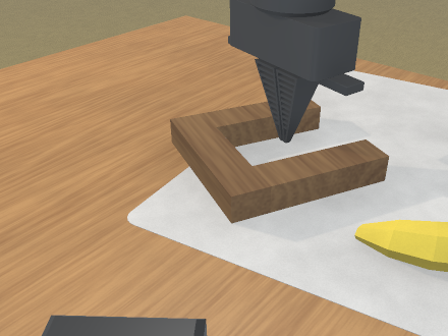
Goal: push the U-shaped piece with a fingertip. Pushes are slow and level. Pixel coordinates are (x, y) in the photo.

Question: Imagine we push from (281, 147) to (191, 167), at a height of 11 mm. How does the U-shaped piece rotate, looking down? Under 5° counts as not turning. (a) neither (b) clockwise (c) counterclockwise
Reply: a
